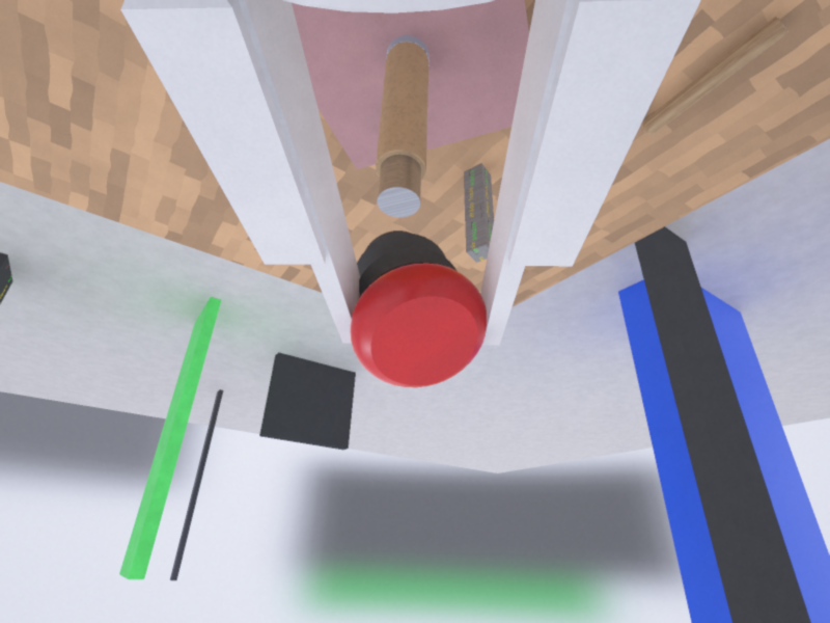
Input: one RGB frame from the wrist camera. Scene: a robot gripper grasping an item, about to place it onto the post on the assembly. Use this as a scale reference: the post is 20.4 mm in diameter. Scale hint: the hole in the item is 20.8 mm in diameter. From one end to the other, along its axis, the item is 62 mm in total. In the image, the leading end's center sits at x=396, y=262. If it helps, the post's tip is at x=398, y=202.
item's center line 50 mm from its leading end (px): x=418, y=324
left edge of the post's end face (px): x=377, y=201
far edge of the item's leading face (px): x=397, y=292
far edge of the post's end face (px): x=397, y=217
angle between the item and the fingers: 62°
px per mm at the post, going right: 2.1
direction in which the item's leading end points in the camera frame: [-0.19, -0.53, 0.83]
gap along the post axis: 30.3 mm
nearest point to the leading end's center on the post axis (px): x=395, y=255
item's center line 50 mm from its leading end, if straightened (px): x=390, y=366
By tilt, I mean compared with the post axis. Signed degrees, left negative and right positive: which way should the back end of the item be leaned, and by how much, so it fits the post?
-10°
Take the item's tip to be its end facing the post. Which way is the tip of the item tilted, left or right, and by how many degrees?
Left, 10 degrees
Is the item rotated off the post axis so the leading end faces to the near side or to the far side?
far side
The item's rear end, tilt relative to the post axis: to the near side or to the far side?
near side
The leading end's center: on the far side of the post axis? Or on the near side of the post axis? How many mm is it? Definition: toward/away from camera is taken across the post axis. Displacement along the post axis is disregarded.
far side, 5.7 mm
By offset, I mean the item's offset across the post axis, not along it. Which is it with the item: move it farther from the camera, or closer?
Move it closer to the camera, 5.7 mm.
